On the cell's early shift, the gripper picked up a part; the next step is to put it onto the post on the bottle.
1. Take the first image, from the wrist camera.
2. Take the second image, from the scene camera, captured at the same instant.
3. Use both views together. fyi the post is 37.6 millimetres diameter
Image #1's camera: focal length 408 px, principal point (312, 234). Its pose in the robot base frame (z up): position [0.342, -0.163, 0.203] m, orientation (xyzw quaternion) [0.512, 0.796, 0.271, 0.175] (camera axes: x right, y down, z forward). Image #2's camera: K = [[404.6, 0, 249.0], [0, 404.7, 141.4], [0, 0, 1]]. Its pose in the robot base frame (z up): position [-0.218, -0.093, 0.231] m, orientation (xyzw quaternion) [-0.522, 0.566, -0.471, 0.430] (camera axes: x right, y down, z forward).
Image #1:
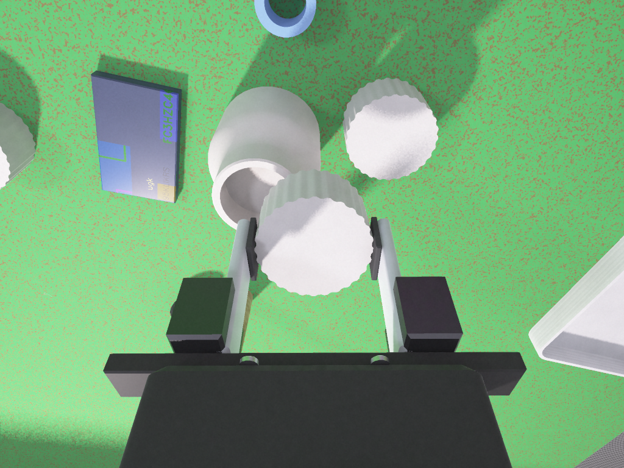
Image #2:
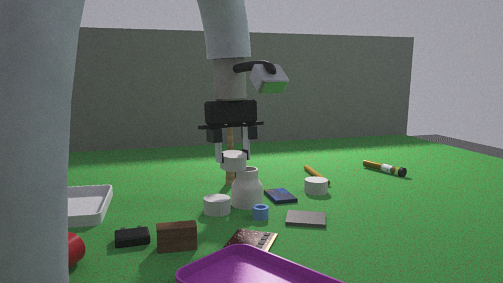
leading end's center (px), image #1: (313, 218)
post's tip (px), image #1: (257, 200)
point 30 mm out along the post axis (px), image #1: (248, 247)
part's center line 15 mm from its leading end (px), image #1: (313, 237)
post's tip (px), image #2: (247, 168)
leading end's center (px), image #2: (233, 167)
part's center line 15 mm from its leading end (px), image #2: (233, 158)
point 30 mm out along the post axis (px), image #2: (247, 151)
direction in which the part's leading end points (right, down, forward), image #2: [-0.05, 0.96, 0.28]
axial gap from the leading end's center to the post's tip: 0.004 m
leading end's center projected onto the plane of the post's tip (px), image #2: (233, 169)
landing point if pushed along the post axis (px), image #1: (313, 213)
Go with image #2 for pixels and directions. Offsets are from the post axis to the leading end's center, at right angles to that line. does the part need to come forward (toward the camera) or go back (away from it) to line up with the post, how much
back, 5 mm
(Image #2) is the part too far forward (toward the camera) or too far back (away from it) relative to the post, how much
too far forward, 5 mm
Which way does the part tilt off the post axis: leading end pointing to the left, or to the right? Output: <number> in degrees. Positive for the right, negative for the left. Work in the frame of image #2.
-2
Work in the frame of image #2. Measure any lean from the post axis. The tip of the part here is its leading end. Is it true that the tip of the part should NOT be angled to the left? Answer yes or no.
yes
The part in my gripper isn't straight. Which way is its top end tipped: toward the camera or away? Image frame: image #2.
Toward the camera.
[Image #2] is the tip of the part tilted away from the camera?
yes
